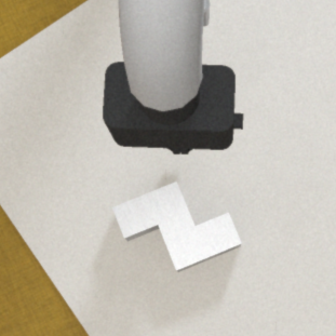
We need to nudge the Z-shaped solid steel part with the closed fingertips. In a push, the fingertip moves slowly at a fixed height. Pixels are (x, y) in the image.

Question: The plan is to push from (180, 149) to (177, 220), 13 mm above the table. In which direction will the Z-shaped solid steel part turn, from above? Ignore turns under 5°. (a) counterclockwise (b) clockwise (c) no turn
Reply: c

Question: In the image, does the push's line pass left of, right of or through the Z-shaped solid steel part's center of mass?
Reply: Through it

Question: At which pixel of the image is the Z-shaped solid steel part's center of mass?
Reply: (177, 227)

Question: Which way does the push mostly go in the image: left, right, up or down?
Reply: down
